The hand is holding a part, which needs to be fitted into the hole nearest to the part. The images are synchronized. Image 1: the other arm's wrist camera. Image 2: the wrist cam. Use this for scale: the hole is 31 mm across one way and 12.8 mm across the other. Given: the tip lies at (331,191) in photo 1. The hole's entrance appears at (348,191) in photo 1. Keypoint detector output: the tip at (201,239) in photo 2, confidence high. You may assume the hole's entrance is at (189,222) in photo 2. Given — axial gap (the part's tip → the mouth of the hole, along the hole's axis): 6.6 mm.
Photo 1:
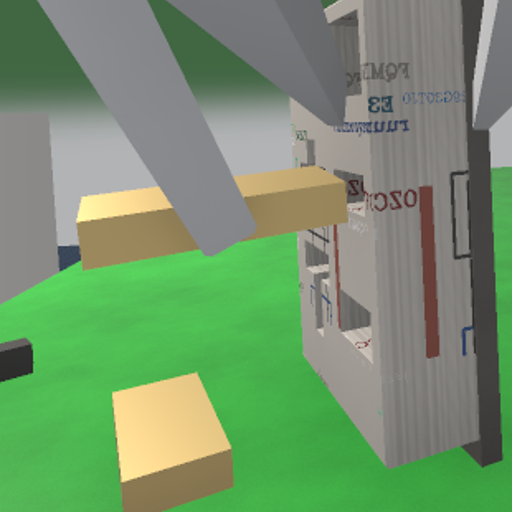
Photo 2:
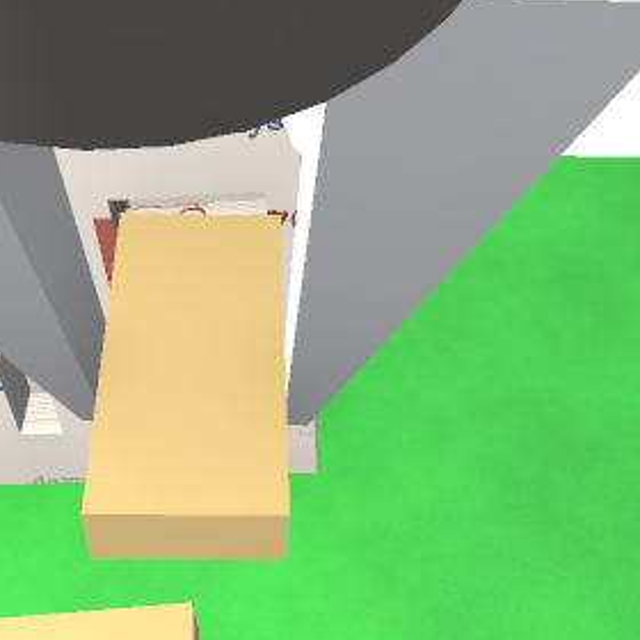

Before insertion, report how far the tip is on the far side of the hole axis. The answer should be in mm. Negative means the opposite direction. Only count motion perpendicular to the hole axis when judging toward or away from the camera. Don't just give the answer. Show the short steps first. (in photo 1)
Photo 1: tip at (331,191), hole at (348,191)
Photo 2: tip at (201,239), hole at (189,222)
Let g be the gap along the axis, d the offset away from photo 1's camera, and s the offset downward in photo 1
s ≈ -0.3 mm
In photo 1 it looks 5.4 mm out along the axis: 0.95 g + 0.3 d = 5.4
In photo 2 it looks 2.6 mm across the axis (right is positive): -0.94 d + 0.33 s = 2.6
Solving: g = 6.6 mm, d = -2.9 mm
So: -2.9
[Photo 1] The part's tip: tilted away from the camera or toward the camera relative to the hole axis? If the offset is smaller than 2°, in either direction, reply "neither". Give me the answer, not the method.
neither
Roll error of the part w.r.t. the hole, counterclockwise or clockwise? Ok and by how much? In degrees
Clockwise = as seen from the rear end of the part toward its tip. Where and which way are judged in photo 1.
clockwise, 6°
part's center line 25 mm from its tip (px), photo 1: (250,204)
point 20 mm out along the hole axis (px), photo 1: (286,197)
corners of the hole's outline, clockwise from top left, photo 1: (333,168), (363,175), (365,217), (335,205)
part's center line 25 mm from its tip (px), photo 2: (197,331)
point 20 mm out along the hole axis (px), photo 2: (183,287)
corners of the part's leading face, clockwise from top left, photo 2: (120,213), (281,215), (278,264), (125,262)
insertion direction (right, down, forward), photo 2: [0.01, -0.75, 0.66]
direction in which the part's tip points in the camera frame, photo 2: [0.00, -0.78, 0.63]
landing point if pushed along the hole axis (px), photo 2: (203,218)
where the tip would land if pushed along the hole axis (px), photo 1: (350,189)
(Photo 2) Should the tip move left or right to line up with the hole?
left
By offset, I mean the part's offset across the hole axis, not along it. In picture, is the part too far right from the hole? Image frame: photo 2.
Yes
